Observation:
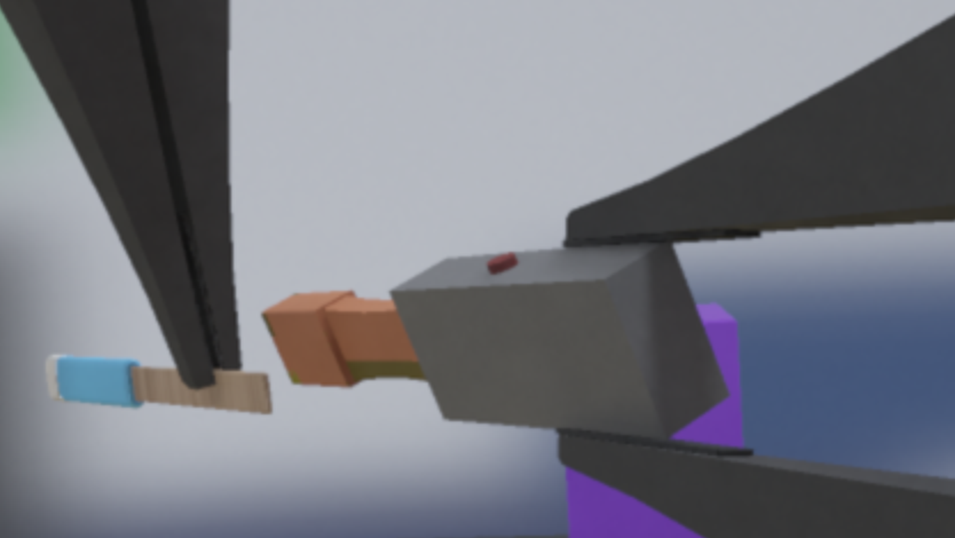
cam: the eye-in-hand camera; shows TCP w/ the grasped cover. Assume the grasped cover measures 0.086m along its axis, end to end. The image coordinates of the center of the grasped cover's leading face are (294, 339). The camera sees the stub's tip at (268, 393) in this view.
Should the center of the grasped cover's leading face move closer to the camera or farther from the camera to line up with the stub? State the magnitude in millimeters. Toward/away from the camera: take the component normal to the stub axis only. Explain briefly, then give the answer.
Leading end at (294, 339), stub at (268, 393)
Gap along the axis ≈ 5.0 mm
Pushed straight on, it lands at (278, 338)
Its miss has a component of 8.2 px farther from the camera
Scale that way ≈ 5.59 px/mm
Offset = 8.2 / 5.59 = 1.5 mm
Final answer: Closer, 1.5 mm
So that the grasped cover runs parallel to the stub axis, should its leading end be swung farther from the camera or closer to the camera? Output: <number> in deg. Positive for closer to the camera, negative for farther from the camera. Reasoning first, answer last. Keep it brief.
Leading end at (294, 339)
50 mm back along its center line: (476, 339)
If it were straight, that would be at (485, 340)
The difference has a component of 8.3 px closer to the camera
At about 6.47 px/mm, that's 8.3 / 6.47 = 1.3 mm
Its back end leans asin(1.3 / 50) = 1° that way, so its leading end points farther from the camera
Final answer: +1
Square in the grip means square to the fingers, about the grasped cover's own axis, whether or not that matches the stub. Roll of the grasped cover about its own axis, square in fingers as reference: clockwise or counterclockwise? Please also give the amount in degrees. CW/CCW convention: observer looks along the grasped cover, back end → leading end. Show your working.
Across its leading end, its midline runs from (277, 302) to (310, 375)
Square in the fingers, that would run from (295, 298) to (293, 379)
So it's rolled about 28° counterclockwise
Final answer: Counterclockwise, 28°
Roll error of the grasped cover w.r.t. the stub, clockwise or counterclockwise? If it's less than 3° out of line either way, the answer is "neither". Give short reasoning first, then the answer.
Across its leading end, its midline runs from (277, 302) to (310, 375)
Matched to the stub, that would run from (289, 298) to (299, 379)
So it's rolled about 19° counterclockwise
Final answer: Counterclockwise
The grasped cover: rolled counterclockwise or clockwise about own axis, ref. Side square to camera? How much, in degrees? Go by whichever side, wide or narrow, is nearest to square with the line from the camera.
Counterclockwise, 27°
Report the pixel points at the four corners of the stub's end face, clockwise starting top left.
(262, 373), (269, 372), (274, 413), (267, 414)
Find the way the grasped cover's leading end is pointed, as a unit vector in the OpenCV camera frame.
[-0.46, -0.01, 0.89]
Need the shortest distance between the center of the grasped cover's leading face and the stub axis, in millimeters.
8.8 mm
